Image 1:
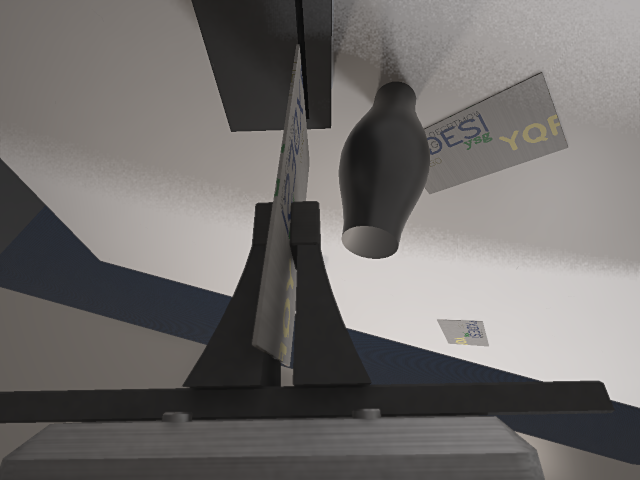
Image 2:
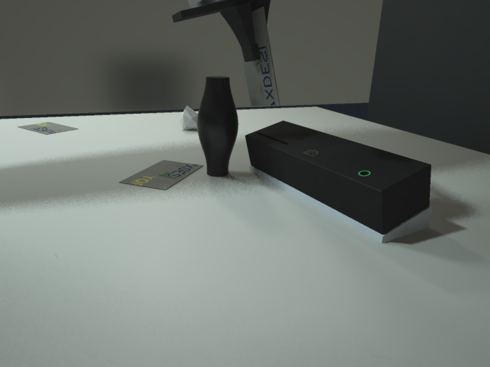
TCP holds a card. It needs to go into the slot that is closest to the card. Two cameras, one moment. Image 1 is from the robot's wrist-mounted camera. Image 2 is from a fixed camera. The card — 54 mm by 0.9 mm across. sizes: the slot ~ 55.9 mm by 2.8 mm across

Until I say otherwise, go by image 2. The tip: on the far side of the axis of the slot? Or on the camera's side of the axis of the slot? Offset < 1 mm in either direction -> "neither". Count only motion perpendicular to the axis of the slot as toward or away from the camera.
neither
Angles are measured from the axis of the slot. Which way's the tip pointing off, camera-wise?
Toward the camera.
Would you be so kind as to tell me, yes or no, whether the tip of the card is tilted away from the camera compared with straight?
No
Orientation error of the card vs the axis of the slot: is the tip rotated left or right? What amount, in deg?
0°
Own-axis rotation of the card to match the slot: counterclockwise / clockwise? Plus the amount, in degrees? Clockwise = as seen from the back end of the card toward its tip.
0°
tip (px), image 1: [304, 114]
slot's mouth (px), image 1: [302, 62]
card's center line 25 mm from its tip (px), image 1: [298, 168]
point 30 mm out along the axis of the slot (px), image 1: [301, 103]
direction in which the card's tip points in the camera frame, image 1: [0.07, -0.90, 0.43]
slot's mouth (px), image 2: [271, 138]
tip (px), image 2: [264, 105]
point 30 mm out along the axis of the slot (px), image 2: [267, 110]
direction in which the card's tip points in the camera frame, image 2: [0.19, 0.94, 0.29]
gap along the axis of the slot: 35.3 mm
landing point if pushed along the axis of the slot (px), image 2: [270, 138]
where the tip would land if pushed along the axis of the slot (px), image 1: [305, 65]
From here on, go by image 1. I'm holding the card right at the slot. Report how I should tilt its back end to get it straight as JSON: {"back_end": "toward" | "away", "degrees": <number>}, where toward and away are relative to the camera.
{"back_end": "toward", "degrees": 9}
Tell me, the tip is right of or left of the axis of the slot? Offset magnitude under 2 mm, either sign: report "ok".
ok
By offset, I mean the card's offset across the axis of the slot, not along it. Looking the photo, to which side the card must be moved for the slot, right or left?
Left
